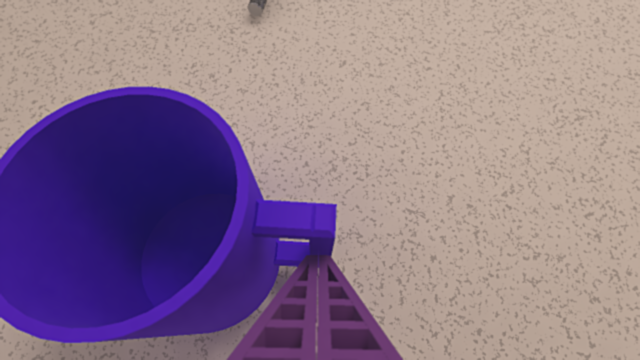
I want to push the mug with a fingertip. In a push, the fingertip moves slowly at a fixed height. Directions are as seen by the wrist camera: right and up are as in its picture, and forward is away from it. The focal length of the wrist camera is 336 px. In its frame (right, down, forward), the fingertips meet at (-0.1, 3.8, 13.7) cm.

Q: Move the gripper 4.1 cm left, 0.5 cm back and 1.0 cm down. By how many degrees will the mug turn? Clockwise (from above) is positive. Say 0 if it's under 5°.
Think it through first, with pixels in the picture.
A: The push goes from (318, 273) to (214, 301).
In the picture, it goes mostly left.
The center of mass is at (196, 239). Projected to the push's height, it's at (187, 233).
The push's line passes below the center of mass.
Pushing left, below the center of mass, turns it clockwise.
Answer: 20

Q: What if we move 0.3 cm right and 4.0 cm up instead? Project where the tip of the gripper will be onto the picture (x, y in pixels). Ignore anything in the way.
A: (324, 177)

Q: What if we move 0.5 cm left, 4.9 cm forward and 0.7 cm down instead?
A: (309, 261)
